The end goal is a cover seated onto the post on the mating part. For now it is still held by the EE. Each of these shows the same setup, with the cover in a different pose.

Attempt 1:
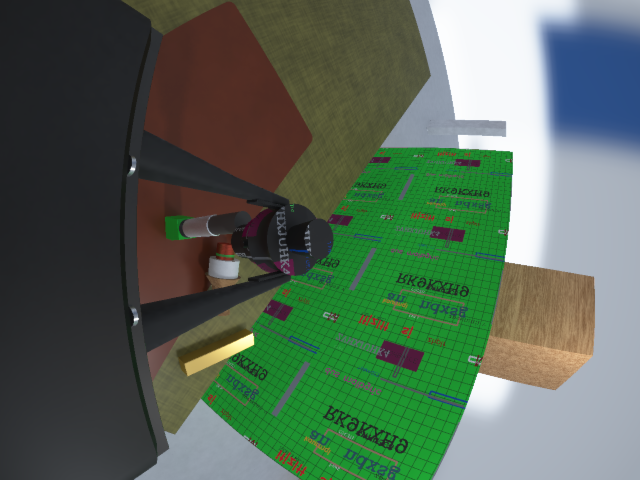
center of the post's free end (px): (243, 222)
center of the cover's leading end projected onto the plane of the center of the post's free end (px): (243, 241)
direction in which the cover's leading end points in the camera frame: [-0.70, 0.02, 0.72]

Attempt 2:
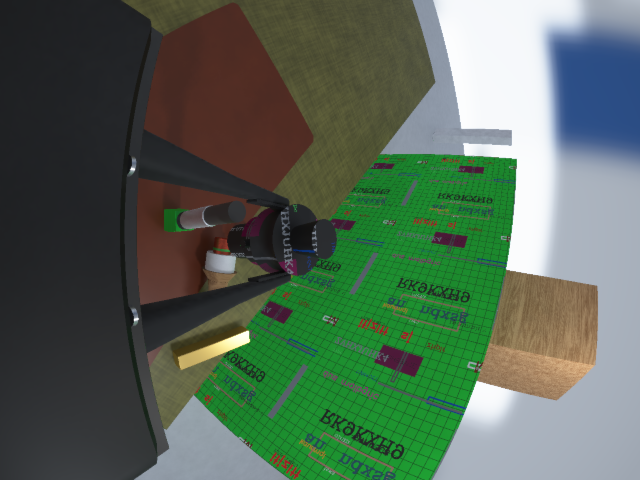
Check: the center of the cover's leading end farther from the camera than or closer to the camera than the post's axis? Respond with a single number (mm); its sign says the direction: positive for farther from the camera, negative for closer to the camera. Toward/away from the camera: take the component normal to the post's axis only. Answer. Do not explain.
-4.0
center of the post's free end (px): (237, 211)
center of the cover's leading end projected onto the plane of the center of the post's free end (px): (235, 241)
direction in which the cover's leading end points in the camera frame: [-0.77, 0.02, 0.64]

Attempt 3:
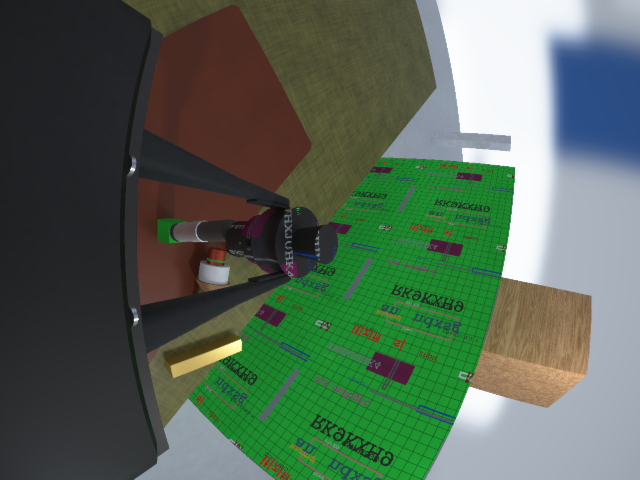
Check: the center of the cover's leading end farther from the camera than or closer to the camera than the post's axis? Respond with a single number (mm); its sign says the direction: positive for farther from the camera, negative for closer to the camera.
1.6
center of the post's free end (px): (230, 230)
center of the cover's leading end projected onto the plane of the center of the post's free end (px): (232, 238)
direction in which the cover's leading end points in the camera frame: [-0.80, -0.04, 0.60]

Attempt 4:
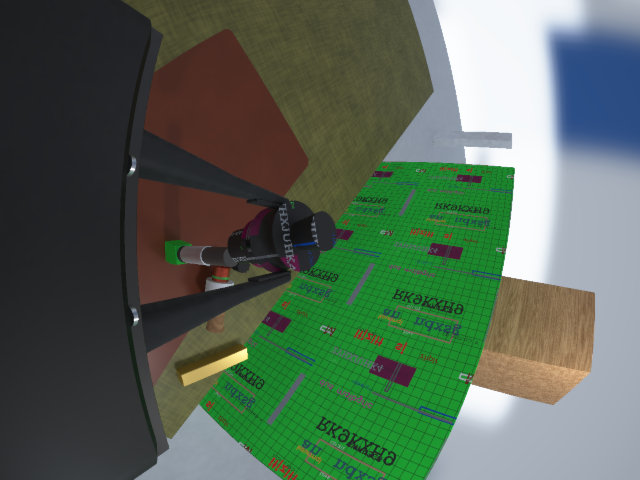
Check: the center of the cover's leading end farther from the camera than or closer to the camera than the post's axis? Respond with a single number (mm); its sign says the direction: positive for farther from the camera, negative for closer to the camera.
-9.7
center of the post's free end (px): (231, 256)
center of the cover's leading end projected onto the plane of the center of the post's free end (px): (221, 246)
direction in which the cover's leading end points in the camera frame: [-0.76, 0.13, 0.64]

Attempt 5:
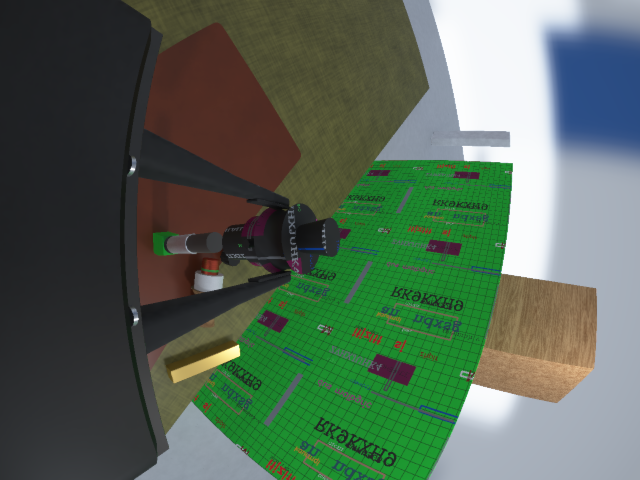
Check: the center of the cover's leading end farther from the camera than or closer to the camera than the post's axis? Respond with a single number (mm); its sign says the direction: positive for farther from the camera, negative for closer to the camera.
-1.6
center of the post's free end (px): (215, 242)
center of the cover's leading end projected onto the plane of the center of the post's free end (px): (213, 243)
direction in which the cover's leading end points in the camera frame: [-0.86, 0.04, 0.51]

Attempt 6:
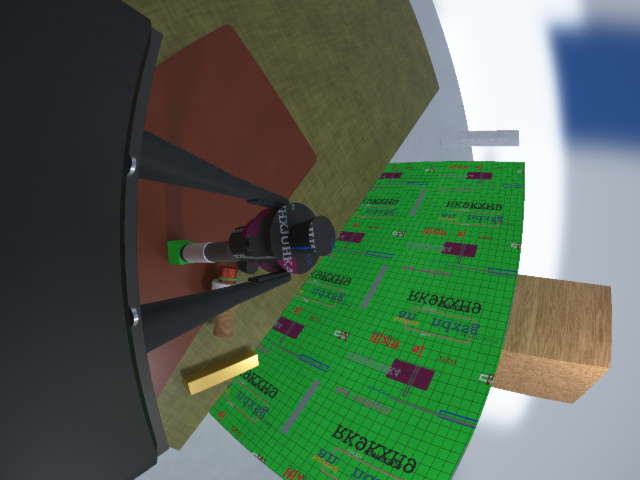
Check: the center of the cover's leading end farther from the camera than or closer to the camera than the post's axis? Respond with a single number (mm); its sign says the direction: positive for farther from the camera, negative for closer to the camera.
0.4
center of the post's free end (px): (236, 250)
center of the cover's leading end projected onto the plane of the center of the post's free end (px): (236, 243)
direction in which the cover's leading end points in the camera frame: [-0.74, 0.06, 0.67]

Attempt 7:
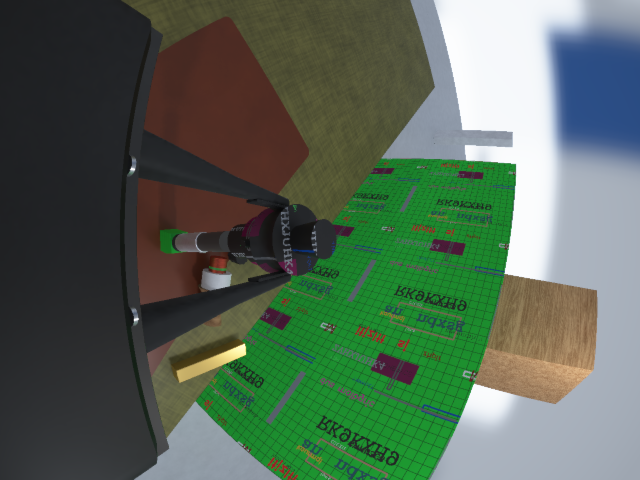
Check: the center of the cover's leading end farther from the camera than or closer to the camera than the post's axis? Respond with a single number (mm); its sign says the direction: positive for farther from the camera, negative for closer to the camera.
0.0
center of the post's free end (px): (228, 241)
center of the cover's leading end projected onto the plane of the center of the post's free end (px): (228, 241)
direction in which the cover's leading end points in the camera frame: [-0.76, 0.02, 0.65]

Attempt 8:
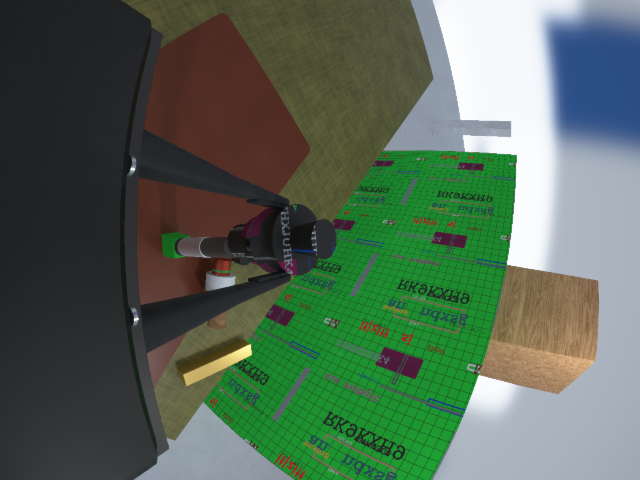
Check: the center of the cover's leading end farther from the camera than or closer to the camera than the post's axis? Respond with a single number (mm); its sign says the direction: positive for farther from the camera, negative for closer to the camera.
-0.4
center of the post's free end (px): (232, 247)
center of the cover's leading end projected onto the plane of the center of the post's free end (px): (232, 241)
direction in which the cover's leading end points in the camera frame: [-0.76, 0.02, 0.65]
